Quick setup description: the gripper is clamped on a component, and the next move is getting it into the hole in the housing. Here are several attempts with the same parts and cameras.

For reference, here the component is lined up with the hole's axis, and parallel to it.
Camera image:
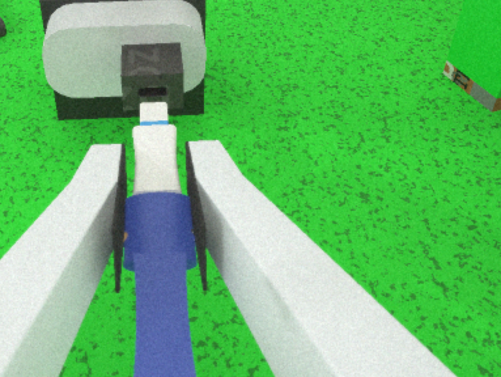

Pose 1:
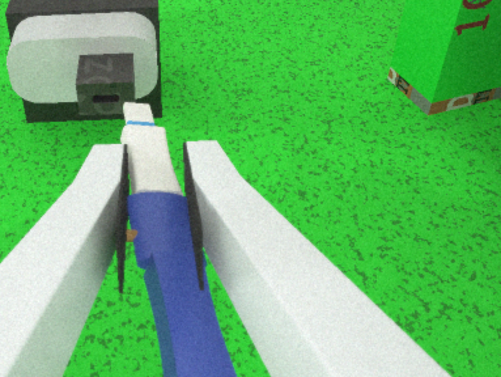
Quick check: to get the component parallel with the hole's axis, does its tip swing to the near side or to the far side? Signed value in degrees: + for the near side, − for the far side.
1
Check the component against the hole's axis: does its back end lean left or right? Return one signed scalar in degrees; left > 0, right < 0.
-8
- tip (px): (136, 106)
